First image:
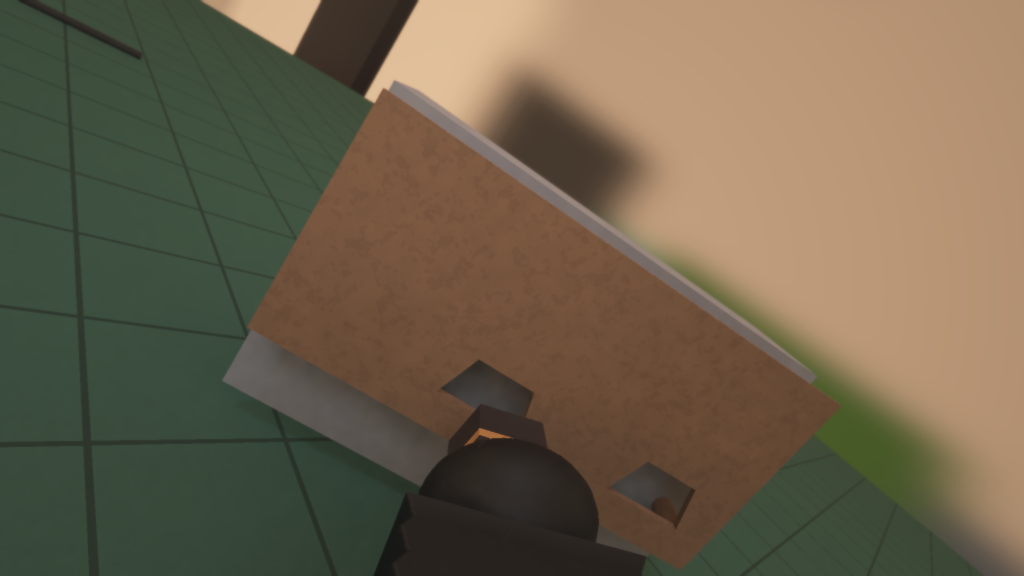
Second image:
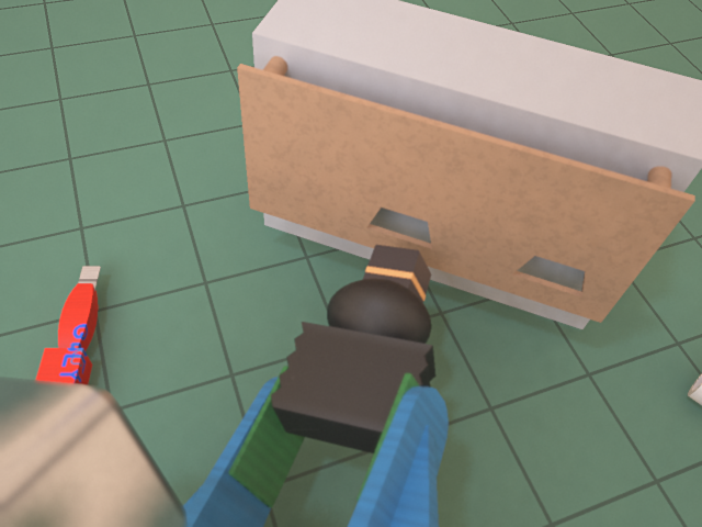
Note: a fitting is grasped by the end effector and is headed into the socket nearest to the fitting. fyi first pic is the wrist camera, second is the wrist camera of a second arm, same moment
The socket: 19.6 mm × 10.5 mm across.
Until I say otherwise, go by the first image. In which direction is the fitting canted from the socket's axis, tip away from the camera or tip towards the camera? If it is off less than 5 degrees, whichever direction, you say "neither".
neither
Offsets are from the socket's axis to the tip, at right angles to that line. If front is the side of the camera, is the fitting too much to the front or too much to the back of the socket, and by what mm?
Too much to the back, 1.4 mm.
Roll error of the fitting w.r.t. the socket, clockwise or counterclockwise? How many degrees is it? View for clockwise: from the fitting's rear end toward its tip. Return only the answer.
Counterclockwise, 13 degrees
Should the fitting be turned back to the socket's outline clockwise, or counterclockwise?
clockwise
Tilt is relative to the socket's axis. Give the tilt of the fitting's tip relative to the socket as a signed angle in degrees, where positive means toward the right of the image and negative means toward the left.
-2°
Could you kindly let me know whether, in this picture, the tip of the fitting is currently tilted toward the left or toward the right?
The tip is tilted toward the left.
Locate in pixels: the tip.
(502, 432)
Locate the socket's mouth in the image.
(492, 396)
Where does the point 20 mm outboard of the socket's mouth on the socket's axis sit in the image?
(490, 458)
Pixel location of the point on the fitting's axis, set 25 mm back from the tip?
(509, 542)
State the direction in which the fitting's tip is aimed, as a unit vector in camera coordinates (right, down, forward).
[-0.05, -0.33, 0.94]
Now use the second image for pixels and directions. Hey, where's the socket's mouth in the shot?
(401, 226)
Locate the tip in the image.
(399, 257)
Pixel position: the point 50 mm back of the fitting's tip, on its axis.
(342, 429)
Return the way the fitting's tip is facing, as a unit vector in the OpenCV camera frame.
[0.30, -0.76, 0.58]
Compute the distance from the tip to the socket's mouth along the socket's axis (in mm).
10.5 mm
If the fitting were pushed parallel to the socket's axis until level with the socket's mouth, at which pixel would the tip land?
(410, 229)
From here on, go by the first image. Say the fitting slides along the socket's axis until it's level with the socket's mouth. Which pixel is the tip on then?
(502, 402)
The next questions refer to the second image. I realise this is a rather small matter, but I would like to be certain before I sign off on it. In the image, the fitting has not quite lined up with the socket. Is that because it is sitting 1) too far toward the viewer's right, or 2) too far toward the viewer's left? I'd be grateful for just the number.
1
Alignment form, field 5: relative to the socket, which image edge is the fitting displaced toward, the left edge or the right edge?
Right edge
